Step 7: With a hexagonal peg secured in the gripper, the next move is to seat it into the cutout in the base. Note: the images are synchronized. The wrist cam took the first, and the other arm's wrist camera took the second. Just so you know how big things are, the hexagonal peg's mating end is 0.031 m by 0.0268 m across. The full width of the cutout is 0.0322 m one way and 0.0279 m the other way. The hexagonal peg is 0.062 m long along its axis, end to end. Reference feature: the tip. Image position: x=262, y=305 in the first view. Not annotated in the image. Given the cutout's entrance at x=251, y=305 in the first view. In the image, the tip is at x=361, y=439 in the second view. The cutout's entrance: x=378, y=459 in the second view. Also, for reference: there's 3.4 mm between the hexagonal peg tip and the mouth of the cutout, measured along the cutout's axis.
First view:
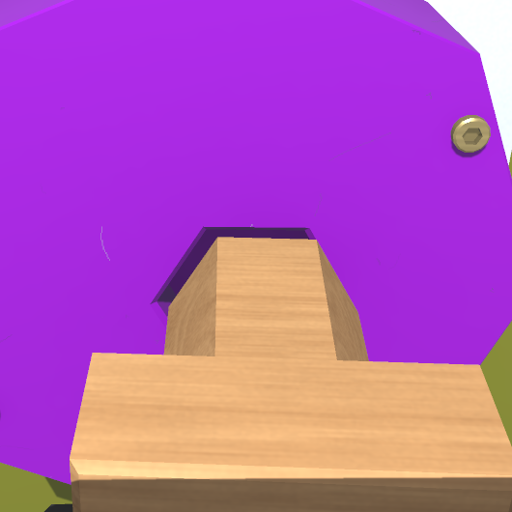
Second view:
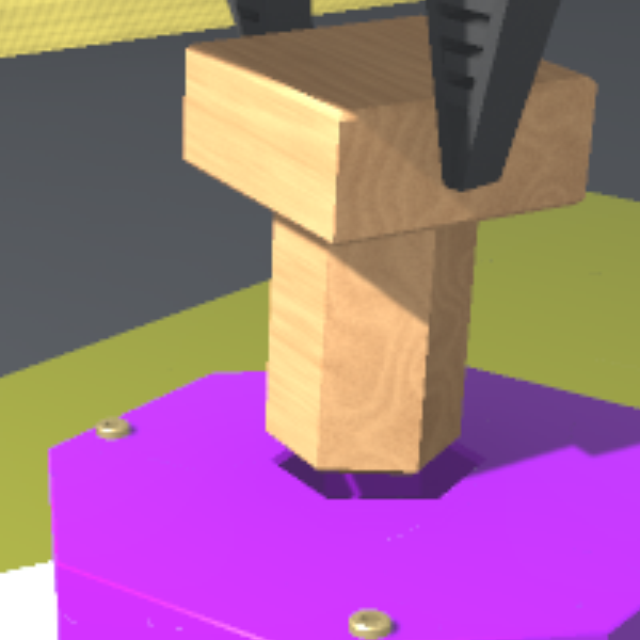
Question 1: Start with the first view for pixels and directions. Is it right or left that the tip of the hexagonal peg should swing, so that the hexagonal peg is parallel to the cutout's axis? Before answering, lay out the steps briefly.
Tip at x=262, y=305
30 mm back along its center line: x=269, y=426
If it were straight, that would be at x=282, y=423
The difference has a component of 12.4 px left
At about 7.35 px/mm, that's 12.4 / 7.35 = 1.7 mm
Its back end leans asin(1.7 / 30) = 3° that way, so its tip points right
Answer: Left
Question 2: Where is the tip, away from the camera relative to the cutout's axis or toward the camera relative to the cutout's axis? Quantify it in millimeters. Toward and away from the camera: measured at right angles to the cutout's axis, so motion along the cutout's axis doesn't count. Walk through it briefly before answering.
The first view: tip at x=262, y=305, cutout at x=251, y=305
The second view: tip at x=361, y=439, cutout at x=378, y=459
Let g be the gap along the axis, d the offset away from the first view's camera, and s the offset to the right in the first view
s ≈ 1.8 mm
In the first view it looks 0.3 mm out along the axis: 0.54 g + 0.84 d - 0.01 s = 0.3
In the second view it looks 3.1 mm out along the axis: 0.92 g + 0.28 d + 0.29 s = 3.1
Solving: g = 3.3 mm, d = -1.8 mm
Answer: Toward, 1.8 mm
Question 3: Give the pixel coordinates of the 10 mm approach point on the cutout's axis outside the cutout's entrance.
x=256, y=339
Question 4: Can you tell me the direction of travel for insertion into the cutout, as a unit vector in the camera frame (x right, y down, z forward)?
[0.00, -0.46, 0.89]
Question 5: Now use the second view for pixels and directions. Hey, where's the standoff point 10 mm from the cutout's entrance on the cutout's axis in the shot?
x=378, y=402
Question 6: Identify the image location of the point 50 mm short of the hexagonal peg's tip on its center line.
x=380, y=138
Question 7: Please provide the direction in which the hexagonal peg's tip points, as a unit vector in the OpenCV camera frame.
[0.00, 0.91, 0.42]
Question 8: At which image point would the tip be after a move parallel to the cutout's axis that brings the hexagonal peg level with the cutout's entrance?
x=361, y=459
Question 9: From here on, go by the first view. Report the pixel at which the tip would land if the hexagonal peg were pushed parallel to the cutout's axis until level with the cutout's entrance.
x=261, y=294
